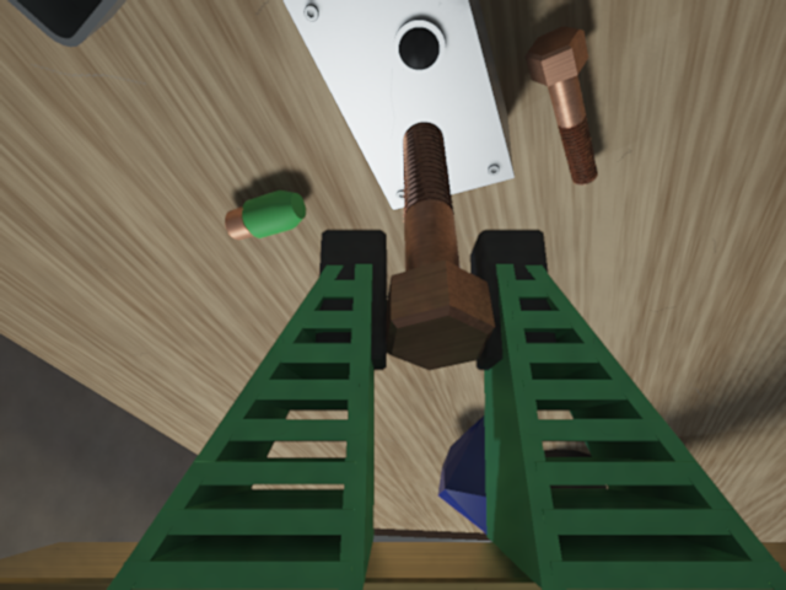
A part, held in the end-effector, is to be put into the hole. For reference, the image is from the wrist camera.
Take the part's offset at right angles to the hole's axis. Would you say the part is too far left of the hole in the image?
No
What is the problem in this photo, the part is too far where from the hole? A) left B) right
B
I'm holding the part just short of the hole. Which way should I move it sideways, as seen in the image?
Left.
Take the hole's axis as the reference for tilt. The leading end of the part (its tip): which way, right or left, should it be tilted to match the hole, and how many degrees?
Right, 6°
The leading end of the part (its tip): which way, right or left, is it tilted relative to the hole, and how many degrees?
Left, 6°
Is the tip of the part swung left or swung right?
It's swung left.
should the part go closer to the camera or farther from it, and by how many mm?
closer to the camera, 6.1 mm
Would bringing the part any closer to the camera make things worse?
No
